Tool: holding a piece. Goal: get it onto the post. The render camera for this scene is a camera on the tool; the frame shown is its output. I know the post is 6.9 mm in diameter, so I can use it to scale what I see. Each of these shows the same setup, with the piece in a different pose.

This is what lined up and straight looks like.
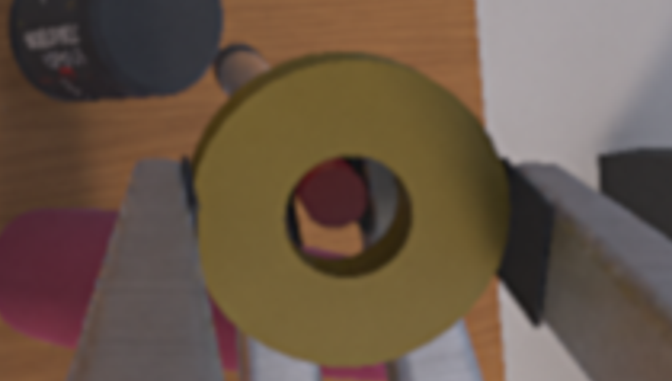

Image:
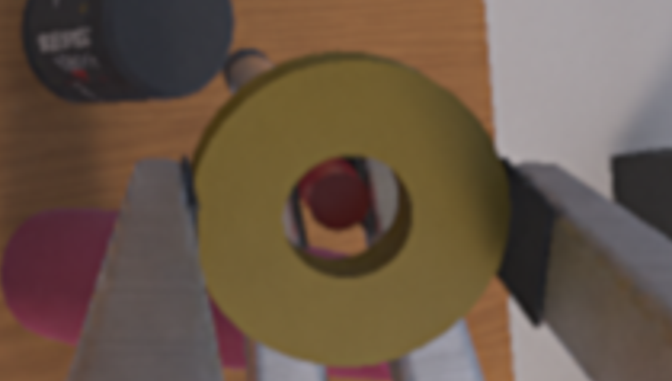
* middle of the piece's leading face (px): [335, 199]
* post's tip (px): [339, 202]
